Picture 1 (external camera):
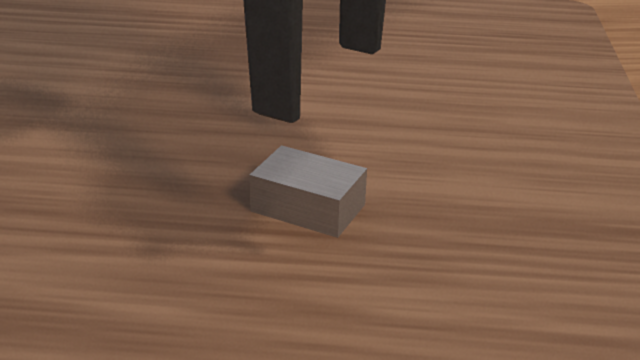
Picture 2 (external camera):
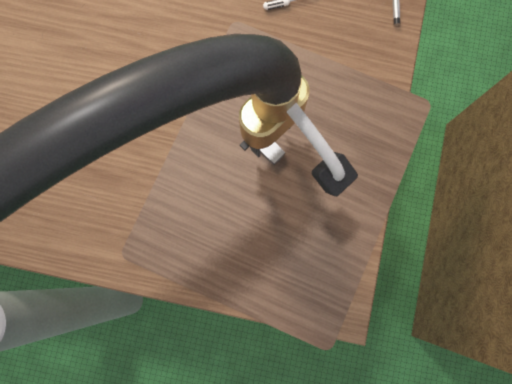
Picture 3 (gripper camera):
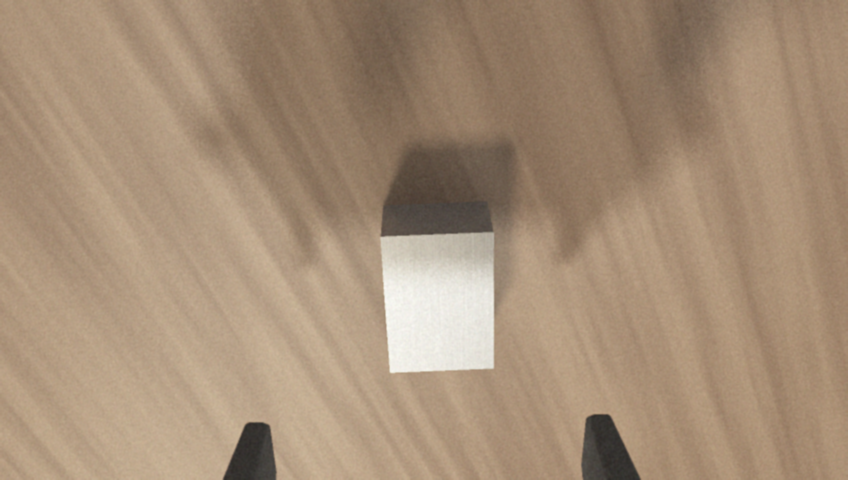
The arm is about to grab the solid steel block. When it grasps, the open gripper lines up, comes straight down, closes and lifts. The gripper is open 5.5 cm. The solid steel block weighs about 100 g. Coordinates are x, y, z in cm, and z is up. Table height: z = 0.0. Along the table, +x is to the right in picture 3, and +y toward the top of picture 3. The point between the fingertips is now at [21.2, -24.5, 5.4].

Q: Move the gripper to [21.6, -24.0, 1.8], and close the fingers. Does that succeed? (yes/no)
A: no

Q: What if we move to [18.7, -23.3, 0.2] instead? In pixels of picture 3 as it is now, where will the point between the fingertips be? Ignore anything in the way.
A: [313, 249]
